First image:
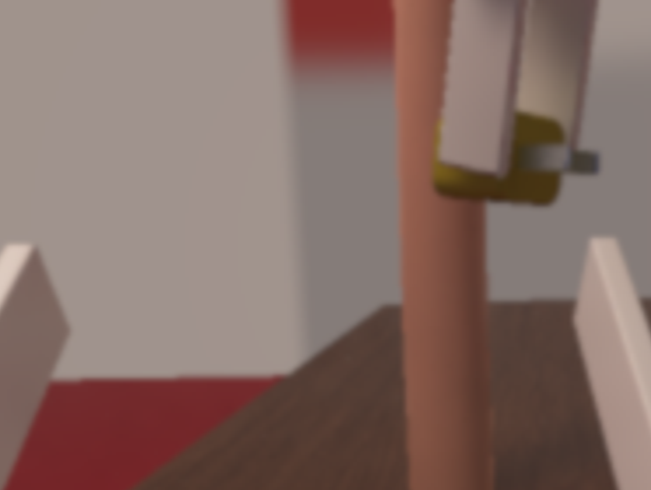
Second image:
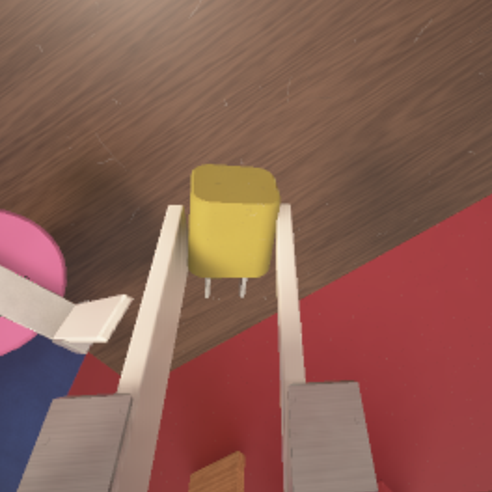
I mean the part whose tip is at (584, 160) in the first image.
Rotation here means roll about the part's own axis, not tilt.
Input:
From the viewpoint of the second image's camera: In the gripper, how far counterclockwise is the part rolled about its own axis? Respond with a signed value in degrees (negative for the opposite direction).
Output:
7
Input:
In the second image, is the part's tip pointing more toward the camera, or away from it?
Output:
Away
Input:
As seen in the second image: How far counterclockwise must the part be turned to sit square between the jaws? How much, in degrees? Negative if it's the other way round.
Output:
-7
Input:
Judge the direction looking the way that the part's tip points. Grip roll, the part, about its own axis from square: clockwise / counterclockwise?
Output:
Counterclockwise
